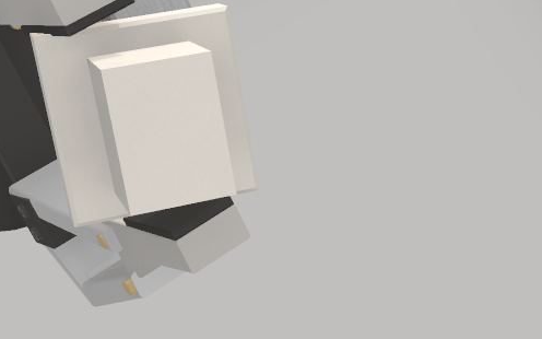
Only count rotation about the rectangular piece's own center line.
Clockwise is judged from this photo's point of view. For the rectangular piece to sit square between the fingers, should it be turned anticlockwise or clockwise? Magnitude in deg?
anticlockwise, 16°
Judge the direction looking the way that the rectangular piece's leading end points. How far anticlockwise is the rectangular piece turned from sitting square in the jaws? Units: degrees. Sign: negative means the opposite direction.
+16
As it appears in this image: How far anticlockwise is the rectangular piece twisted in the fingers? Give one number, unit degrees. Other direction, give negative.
-16
